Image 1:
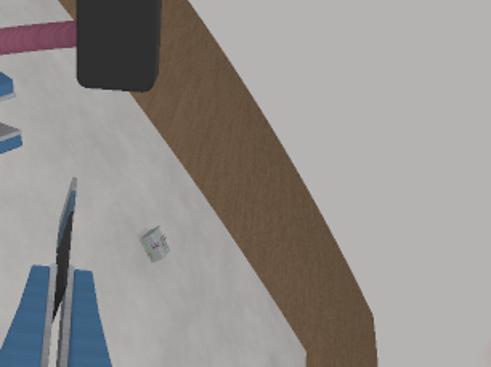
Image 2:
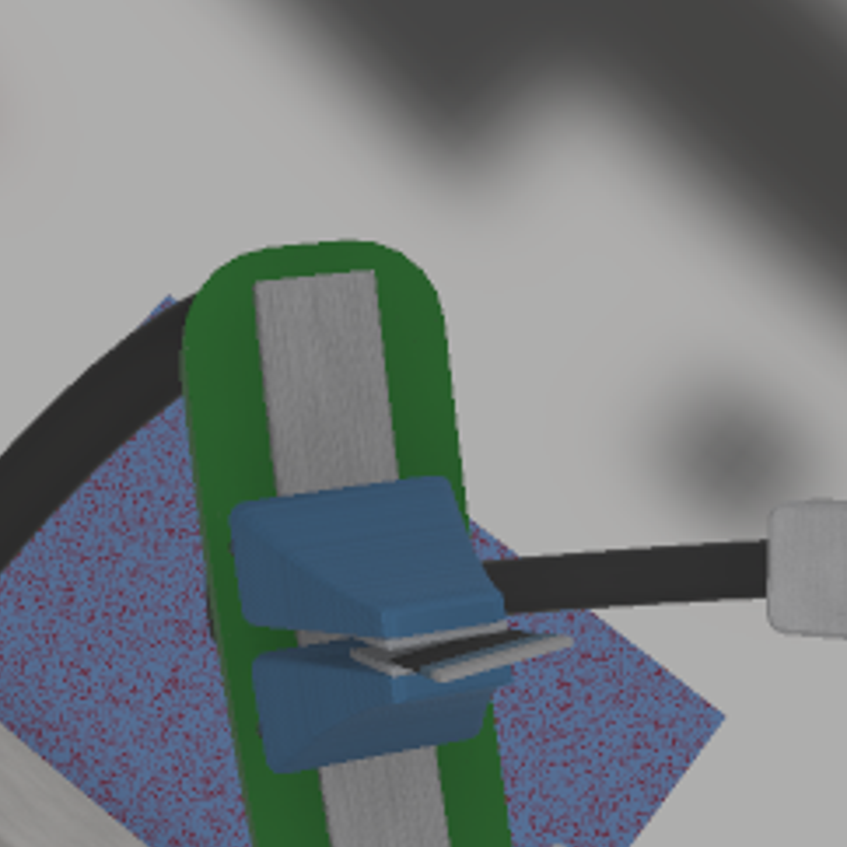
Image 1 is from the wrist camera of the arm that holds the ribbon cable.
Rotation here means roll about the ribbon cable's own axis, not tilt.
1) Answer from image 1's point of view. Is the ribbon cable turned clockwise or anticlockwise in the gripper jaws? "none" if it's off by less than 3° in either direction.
clockwise

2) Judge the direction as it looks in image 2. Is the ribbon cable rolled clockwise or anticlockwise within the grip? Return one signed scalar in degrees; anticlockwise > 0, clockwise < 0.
6
